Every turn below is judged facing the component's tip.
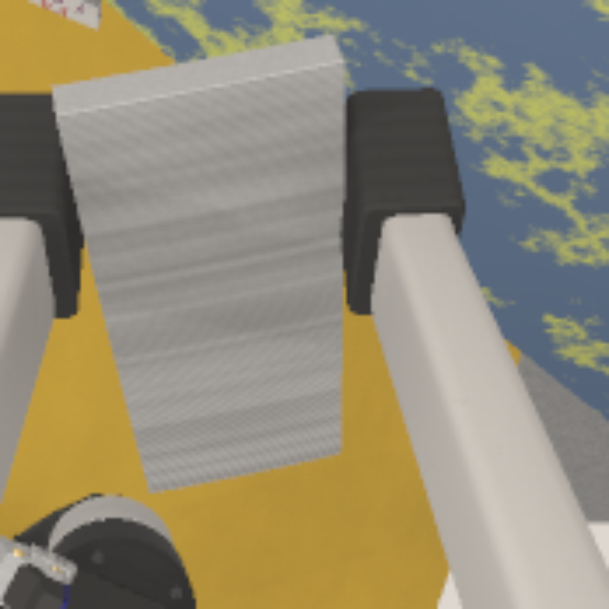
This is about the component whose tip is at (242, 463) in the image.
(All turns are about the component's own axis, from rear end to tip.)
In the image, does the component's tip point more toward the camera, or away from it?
away

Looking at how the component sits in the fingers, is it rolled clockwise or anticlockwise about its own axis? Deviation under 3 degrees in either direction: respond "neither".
clockwise

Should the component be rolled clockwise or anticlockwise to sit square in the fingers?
anticlockwise
